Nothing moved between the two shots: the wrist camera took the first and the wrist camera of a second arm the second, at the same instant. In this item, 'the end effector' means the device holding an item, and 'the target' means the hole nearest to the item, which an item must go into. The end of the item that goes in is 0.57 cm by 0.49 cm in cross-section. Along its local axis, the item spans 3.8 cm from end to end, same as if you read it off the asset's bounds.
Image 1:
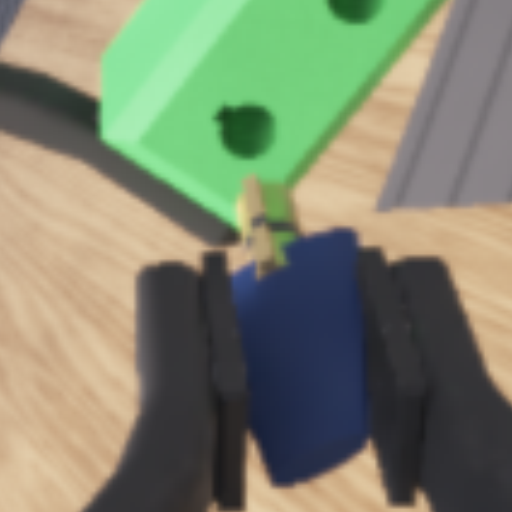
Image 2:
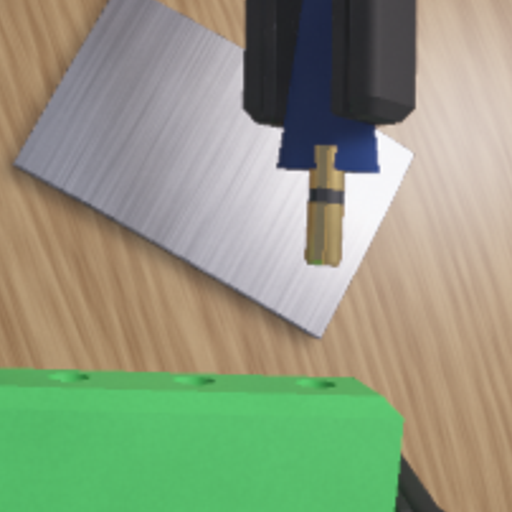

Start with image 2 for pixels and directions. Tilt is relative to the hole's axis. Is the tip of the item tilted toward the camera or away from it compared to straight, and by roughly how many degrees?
Toward the camera, 2°
